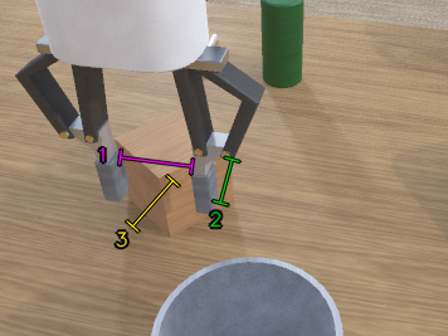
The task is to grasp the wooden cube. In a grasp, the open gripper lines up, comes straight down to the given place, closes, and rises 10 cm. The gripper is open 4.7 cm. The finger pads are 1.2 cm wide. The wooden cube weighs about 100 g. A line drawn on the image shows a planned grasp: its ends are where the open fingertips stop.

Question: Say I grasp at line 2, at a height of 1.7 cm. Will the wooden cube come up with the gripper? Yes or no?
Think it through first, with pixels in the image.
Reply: Open fingertips: (220, 202) and (232, 159)
Way in: clear.
The fingers overlap it by 3.8 cm from their tips.
They meet a corner or a slope.
That's too steep for friction to hold.
Answer: No
